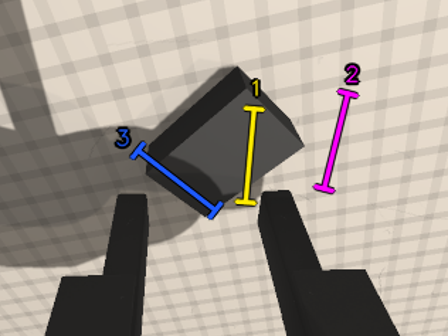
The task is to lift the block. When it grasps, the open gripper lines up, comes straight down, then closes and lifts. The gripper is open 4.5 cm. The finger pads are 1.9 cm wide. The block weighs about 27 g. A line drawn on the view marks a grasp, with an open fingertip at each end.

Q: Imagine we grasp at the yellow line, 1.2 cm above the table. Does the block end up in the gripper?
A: No
